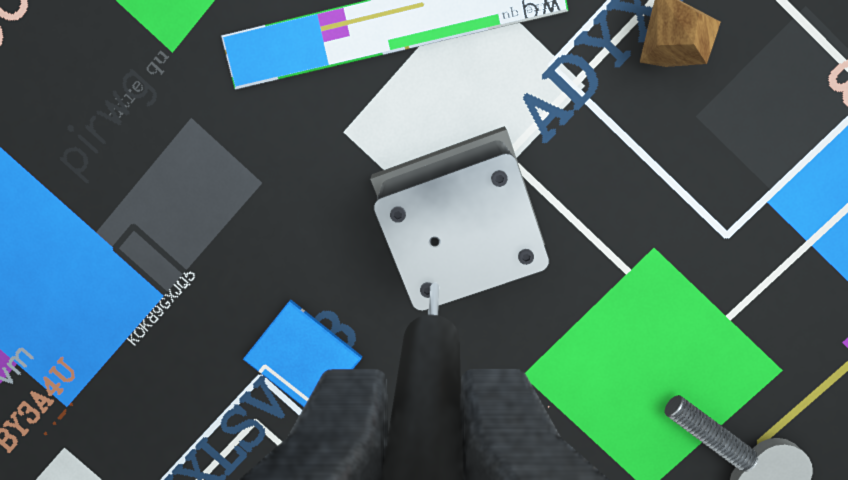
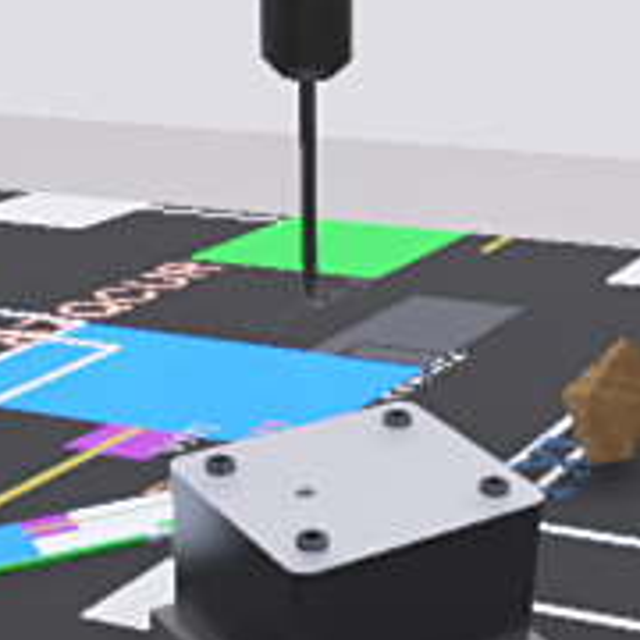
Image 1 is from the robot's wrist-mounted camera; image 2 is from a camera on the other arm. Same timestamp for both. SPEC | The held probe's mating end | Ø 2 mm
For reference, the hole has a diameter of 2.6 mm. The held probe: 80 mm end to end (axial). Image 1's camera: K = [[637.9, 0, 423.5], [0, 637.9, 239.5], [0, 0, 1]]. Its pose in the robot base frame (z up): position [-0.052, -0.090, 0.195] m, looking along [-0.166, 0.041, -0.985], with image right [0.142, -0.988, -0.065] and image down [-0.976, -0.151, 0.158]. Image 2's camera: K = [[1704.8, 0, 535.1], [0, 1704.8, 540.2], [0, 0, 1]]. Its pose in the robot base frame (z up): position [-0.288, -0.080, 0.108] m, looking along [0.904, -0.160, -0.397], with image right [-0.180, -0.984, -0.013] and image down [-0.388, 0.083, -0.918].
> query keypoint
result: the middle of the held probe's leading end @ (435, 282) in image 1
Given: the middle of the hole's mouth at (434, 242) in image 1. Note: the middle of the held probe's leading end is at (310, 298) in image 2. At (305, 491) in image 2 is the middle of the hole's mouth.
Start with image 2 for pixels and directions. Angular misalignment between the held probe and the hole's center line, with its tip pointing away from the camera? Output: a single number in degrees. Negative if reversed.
0.4
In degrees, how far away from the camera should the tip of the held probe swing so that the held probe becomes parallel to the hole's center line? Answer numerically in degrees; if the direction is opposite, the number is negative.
-0.4
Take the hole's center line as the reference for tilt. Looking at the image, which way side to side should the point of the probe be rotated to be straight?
Left
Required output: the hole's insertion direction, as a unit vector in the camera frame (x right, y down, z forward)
[-0.08, 0.86, 0.50]
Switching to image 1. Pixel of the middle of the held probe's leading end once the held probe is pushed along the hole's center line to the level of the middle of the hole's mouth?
(434, 245)
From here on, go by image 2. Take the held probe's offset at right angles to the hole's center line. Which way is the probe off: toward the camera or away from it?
Toward the camera, 1.0 mm.
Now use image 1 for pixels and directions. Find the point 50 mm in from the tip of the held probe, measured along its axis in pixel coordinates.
(427, 401)
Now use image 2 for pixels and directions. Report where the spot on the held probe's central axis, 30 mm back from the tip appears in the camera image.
(306, 50)
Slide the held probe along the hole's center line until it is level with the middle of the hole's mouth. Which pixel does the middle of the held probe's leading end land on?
(306, 494)
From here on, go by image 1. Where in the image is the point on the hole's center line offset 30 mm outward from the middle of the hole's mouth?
(435, 282)
